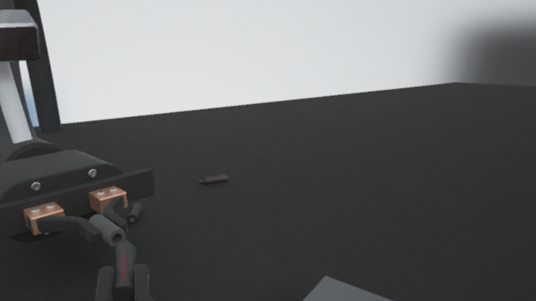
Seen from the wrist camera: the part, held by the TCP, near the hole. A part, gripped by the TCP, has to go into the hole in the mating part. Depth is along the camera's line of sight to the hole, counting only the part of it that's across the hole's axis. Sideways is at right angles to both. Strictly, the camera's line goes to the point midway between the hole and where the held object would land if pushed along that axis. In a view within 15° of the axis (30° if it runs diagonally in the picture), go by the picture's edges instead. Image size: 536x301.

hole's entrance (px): (117,238)
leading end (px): (125,242)
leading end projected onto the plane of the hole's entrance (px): (119,237)
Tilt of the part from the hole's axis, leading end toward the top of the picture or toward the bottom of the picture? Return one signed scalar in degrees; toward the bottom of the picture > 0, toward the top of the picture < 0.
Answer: -28
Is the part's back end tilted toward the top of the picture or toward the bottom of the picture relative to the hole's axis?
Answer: down
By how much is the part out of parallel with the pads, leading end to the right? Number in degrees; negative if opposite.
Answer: 0
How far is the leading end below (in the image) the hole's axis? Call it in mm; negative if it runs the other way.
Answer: -1
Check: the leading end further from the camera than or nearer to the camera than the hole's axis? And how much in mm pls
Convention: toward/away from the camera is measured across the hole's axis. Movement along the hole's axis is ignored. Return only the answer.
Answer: 1 mm further
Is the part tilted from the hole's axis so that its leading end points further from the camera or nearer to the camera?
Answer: further
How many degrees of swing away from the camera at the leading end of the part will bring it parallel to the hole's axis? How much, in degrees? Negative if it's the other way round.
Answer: -14
